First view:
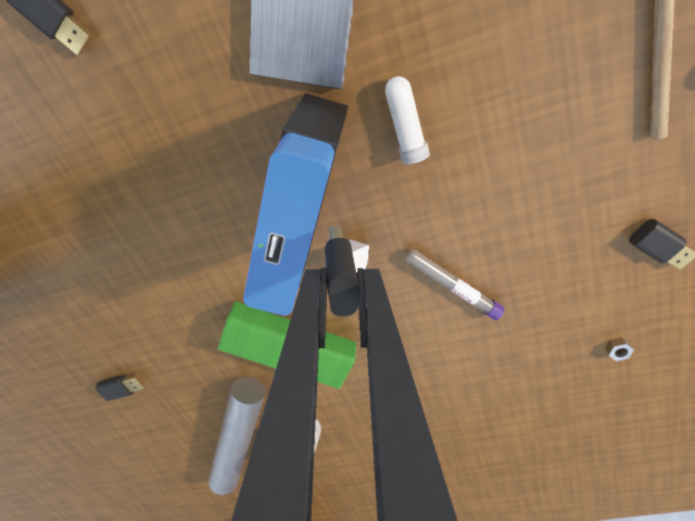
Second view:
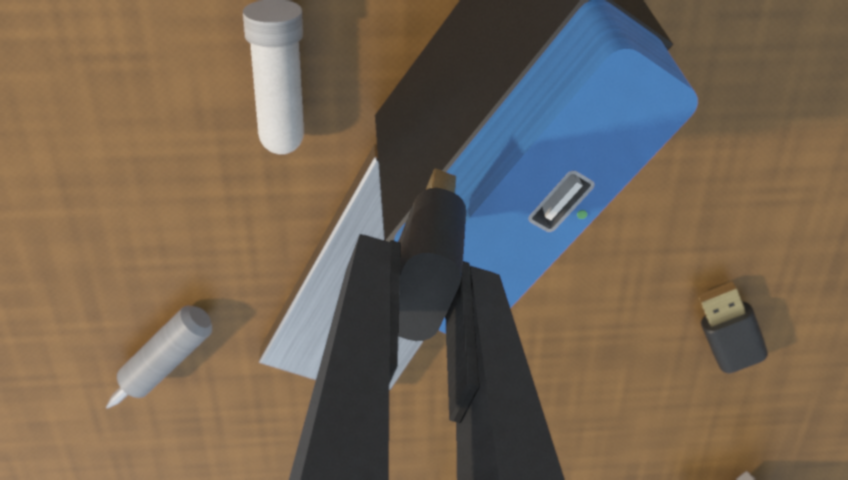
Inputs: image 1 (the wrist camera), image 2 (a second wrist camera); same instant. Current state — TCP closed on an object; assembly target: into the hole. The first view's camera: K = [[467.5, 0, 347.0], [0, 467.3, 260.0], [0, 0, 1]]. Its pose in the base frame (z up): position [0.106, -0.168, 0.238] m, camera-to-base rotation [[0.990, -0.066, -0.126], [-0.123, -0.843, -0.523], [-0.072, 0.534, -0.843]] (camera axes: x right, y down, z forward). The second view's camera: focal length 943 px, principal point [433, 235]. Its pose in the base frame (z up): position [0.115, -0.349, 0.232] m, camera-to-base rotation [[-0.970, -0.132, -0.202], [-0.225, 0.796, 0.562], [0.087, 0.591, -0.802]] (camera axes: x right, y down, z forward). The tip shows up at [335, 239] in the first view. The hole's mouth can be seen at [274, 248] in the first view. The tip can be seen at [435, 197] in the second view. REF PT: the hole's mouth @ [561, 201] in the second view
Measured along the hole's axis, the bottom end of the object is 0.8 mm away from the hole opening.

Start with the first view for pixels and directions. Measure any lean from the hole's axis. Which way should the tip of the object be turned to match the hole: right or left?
Right

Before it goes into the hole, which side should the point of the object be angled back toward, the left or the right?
It should be angled back toward the right.

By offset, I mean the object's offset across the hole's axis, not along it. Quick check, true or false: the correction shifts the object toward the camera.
False

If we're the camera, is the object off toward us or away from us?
toward us

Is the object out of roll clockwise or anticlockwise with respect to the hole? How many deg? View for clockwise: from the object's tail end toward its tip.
anticlockwise, 15 deg

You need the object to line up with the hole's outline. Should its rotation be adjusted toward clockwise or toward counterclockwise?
It should be adjusted toward clockwise.
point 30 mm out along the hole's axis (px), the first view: [256, 294]
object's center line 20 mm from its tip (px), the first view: [340, 270]
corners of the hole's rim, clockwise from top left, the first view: [270, 233], [283, 237], [277, 263], [265, 260]
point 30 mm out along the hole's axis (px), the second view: [595, 301]
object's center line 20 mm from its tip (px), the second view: [427, 252]
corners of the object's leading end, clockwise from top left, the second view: [434, 167], [457, 175], [435, 227], [413, 219]
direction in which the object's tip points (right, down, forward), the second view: [0.06, -0.50, 0.86]
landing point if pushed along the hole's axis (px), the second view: [434, 195]
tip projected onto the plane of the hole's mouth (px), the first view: [335, 238]
